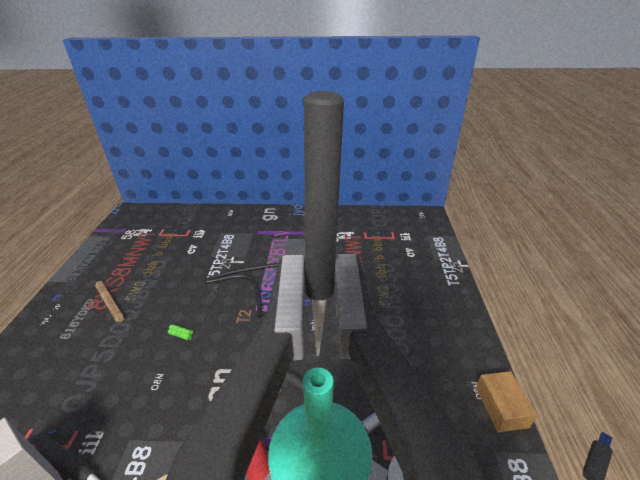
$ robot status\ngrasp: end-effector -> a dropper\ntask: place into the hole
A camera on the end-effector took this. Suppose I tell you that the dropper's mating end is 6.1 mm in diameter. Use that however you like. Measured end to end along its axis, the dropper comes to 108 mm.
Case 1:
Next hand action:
Shift the dropper 4 mm closer to the camera. Then slide it straight in.
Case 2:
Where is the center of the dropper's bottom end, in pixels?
(317, 355)
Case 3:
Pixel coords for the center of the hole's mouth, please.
(318, 380)
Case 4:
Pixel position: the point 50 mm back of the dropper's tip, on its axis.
(320, 265)
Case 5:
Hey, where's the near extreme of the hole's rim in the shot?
(318, 387)
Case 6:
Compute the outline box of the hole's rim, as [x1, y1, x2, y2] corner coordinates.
[310, 373, 325, 387]
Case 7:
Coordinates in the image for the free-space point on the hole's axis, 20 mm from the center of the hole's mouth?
(317, 351)
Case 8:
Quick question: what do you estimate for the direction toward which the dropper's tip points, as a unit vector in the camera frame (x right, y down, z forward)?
[-0.02, 0.81, 0.59]
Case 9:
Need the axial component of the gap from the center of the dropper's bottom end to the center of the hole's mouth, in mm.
12 mm
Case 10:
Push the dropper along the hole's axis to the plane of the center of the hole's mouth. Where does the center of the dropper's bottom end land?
(318, 371)
